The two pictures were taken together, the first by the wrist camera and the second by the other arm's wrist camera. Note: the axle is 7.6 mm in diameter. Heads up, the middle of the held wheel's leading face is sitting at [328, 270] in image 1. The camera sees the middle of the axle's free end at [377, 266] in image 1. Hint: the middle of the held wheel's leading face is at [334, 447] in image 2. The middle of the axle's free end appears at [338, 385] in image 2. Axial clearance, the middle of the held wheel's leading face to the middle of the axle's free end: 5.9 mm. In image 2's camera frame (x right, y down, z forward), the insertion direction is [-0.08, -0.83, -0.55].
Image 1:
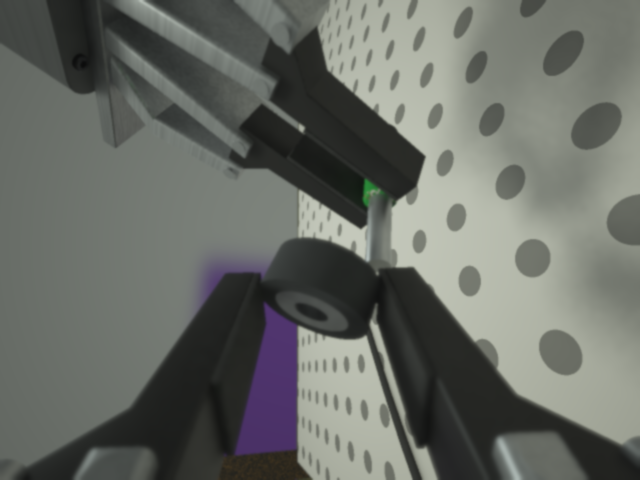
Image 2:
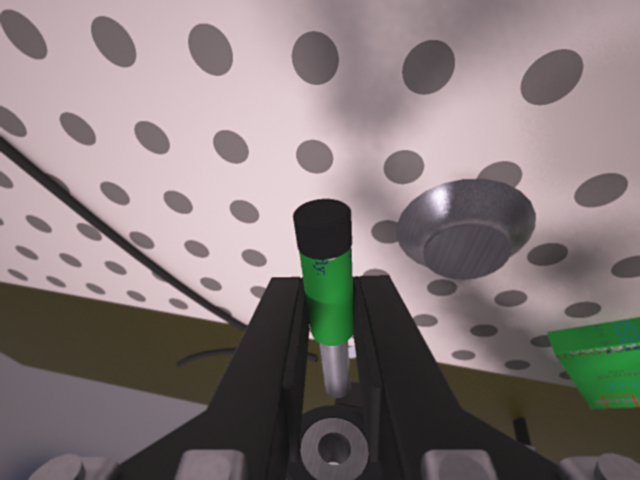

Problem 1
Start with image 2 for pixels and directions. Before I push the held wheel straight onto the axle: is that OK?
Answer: No. Tilt the held wheel's back end 6° to the right and 12° away from the viewer, pivoting on its leading end. Move the held wheel 0.0029 m to the right and 0.0142 m away from the viewer. Then guide it straight on.
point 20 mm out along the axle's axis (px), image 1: [374, 334]
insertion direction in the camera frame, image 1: [0.14, -0.83, 0.55]
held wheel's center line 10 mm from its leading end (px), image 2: [333, 472]
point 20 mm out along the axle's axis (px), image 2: [341, 420]
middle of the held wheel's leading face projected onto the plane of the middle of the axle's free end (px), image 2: [333, 436]
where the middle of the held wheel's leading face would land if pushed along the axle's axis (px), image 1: [331, 251]
